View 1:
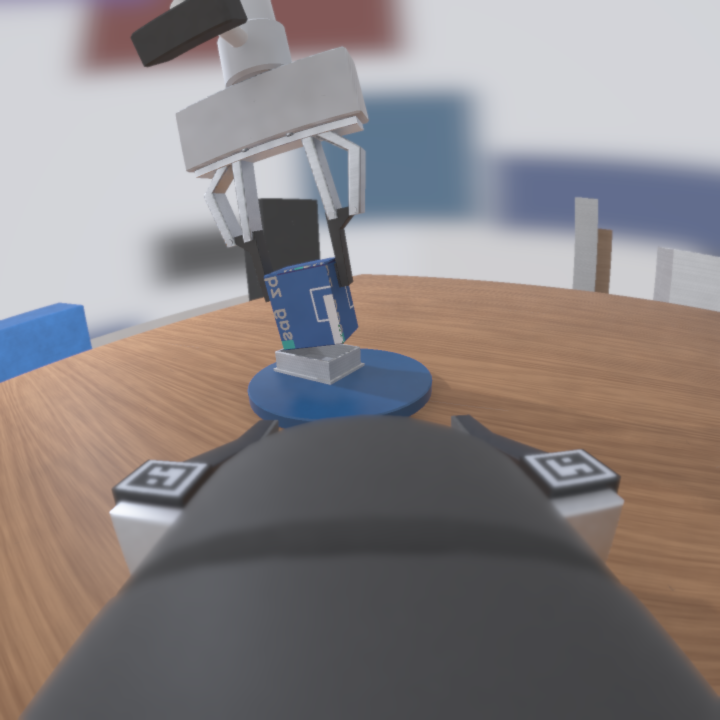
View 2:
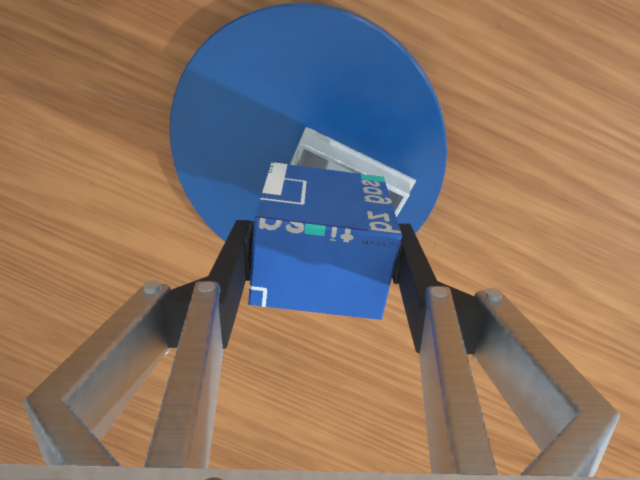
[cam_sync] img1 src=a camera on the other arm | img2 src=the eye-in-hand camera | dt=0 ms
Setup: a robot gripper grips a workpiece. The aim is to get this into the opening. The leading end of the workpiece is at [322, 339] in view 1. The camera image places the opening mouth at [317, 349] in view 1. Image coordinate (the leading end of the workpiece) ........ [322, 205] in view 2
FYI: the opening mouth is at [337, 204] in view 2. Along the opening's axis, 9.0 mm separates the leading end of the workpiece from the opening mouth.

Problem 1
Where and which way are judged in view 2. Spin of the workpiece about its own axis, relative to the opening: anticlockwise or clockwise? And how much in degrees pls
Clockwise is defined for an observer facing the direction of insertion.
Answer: anticlockwise, 16.1 degrees
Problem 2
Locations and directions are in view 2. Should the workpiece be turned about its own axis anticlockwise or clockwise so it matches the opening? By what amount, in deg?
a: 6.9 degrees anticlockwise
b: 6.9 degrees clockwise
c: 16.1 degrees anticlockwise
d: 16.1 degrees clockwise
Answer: d
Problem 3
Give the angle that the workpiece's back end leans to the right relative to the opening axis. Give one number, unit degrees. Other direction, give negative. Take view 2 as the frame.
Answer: 8.3
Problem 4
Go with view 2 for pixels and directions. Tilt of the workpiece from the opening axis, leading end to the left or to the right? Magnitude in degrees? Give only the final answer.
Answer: left, 8.3 degrees
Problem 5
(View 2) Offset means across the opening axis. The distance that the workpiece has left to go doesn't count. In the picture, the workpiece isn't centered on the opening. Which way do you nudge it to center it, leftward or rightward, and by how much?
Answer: Rightward, 6 mm
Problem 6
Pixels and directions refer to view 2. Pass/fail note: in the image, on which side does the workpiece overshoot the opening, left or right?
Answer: Left
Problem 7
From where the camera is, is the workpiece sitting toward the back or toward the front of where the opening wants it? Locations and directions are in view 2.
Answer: front
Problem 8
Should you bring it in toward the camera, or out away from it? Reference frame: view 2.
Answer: Out away from it
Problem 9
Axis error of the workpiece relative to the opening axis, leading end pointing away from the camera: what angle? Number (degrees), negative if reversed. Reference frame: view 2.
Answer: 5.2
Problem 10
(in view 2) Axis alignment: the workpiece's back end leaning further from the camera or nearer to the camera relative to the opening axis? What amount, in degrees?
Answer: nearer, 5.2 degrees
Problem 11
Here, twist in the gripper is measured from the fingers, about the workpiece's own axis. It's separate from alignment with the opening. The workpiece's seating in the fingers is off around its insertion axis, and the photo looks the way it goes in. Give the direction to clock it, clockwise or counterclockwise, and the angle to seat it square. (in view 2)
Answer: counterclockwise, 6.5°
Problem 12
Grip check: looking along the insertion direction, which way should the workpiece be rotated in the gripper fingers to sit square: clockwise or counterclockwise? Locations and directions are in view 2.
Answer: Counterclockwise
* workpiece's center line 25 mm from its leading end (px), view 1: [314, 307]
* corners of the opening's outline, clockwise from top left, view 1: [278, 351], [308, 339], [356, 346], [328, 360]
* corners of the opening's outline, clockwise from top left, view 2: [303, 148], [403, 196], [368, 256], [275, 212]
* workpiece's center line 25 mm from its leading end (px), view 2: [322, 230]
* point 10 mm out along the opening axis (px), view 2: [334, 214]
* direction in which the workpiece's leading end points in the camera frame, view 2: [0.01, -0.46, 0.89]
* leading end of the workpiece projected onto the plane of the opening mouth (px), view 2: [326, 197]
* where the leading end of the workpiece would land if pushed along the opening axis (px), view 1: [322, 350]
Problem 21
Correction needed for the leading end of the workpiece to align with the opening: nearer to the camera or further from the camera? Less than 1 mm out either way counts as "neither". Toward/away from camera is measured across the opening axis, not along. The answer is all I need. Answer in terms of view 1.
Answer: further
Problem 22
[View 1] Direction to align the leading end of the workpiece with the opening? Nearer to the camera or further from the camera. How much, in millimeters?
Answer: further, 5 mm
